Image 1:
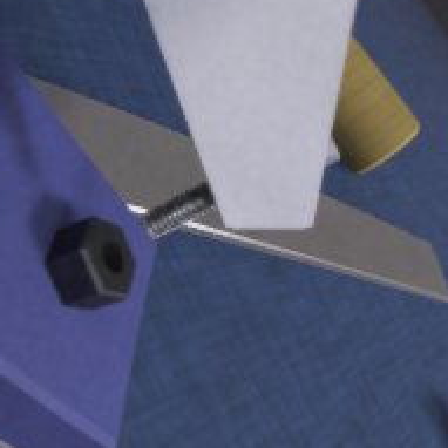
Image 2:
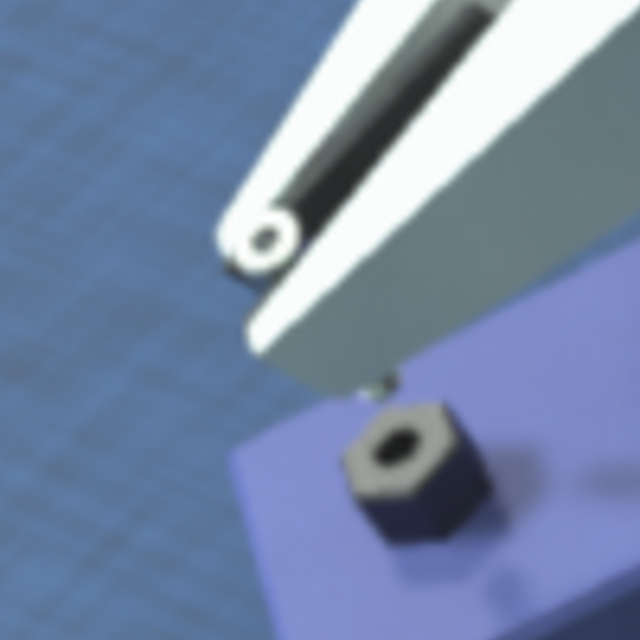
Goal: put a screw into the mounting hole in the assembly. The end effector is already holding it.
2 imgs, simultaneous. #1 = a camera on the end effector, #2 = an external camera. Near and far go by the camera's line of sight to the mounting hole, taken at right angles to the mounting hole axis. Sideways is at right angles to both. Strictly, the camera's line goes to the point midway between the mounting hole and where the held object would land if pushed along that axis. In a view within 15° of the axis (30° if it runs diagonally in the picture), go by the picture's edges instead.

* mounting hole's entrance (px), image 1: (112,256)
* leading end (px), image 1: (149,226)
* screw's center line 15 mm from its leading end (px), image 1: (287,156)
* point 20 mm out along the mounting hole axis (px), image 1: (291,198)
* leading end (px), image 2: (383,384)
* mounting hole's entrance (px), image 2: (397,447)
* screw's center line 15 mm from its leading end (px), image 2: (292,273)
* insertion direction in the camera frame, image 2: [0.32, 0.61, 0.72]
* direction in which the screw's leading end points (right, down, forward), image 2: [0.24, 0.46, 0.86]
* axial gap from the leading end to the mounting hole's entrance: 5.8 mm
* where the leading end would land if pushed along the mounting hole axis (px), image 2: (422,438)
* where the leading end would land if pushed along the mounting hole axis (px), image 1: (103,243)

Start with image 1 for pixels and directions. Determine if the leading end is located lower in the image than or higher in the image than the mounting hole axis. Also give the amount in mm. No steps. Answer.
higher, 1.7 mm

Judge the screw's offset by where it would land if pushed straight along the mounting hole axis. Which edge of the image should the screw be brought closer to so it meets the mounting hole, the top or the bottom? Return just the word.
bottom

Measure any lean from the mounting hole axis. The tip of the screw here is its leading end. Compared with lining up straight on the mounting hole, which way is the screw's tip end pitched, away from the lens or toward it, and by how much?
Toward the lens, 10°

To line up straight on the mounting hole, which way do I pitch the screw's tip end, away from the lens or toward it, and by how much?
Away from the lens, 10°

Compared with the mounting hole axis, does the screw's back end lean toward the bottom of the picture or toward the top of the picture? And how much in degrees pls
up, 8 degrees

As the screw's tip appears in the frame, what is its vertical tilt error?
Tip tilted down

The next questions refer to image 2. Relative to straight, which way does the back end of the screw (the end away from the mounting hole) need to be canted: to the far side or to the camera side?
Far side
